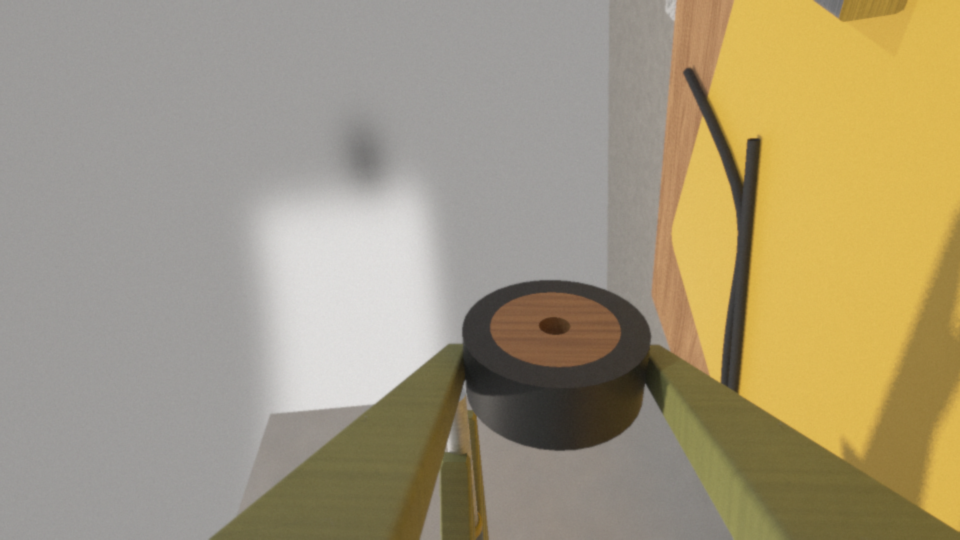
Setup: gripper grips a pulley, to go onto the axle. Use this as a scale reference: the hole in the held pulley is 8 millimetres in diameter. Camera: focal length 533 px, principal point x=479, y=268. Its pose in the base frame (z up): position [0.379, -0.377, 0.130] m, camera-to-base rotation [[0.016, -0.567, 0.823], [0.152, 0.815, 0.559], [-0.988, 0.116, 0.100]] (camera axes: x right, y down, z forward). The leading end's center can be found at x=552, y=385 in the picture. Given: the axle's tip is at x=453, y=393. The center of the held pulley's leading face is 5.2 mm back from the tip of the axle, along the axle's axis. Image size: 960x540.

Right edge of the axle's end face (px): x=465, y=392
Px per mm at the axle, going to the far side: 2.7
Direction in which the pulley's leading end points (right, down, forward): [0.04, 0.88, 0.48]
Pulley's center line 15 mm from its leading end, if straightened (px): x=554, y=344
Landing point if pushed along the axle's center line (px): x=552, y=398
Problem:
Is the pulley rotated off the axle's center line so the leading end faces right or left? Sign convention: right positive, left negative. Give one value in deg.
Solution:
-1
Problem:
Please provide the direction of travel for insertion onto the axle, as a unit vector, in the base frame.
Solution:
[0.00, 1.00, 0.10]
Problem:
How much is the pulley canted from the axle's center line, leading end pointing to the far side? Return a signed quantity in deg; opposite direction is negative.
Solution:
-6
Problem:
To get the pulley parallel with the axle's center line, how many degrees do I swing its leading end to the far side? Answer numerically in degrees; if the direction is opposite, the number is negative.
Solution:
6
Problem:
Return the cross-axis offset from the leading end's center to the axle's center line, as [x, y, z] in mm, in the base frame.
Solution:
[2.9, -2.8, 27.6]
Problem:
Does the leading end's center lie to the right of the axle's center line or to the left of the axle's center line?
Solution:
Right
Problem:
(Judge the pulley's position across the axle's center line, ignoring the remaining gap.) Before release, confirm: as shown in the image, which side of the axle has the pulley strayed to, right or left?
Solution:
Right
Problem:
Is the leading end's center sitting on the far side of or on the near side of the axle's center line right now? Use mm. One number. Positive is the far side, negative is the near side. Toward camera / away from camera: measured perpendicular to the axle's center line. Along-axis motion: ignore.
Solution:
-3.3
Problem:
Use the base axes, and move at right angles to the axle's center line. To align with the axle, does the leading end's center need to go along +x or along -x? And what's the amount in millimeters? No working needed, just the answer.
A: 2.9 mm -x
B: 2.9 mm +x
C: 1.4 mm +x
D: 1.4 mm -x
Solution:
B
